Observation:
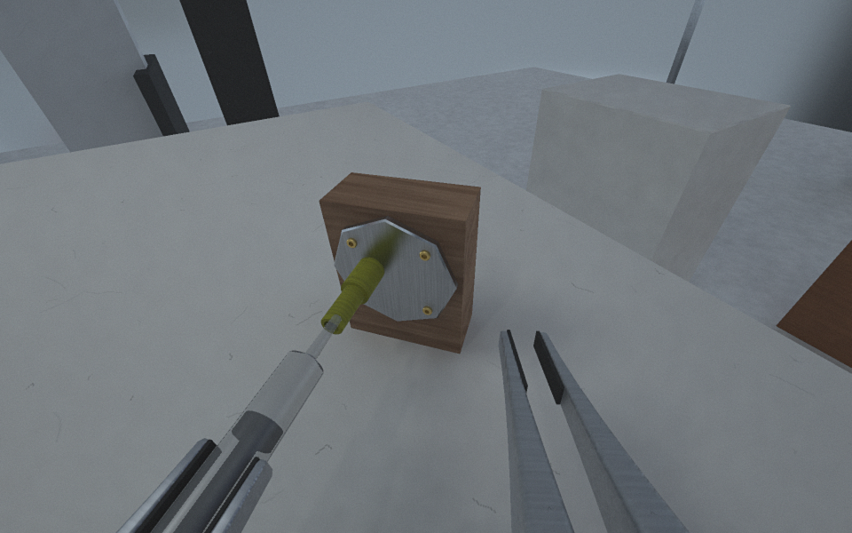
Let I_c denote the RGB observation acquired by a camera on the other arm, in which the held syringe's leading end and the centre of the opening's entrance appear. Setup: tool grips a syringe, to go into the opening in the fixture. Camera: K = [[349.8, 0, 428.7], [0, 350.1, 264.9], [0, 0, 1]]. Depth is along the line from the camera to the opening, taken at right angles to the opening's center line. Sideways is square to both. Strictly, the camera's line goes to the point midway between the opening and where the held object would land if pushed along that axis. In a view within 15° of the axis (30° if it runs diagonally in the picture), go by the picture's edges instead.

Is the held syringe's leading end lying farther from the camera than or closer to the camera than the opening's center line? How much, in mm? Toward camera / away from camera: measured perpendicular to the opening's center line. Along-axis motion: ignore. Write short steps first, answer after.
Tip at (337, 317), opening at (331, 326)
Gap along the axis ≈ 0.1 mm
Pushed straight in, it lands at (337, 317)
Its miss has a component of 11.3 px closer to the camera
Scale that way ≈ 1.3 px/mm
Offset = 11.3 / 1.3 = 8.7 mm
Answer: closer, 8.7 mm
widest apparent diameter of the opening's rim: 16 px
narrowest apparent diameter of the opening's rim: 9 px
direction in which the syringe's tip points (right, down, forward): [0.30, -0.60, 0.74]
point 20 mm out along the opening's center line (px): (304, 364)
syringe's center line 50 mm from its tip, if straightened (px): (257, 433)
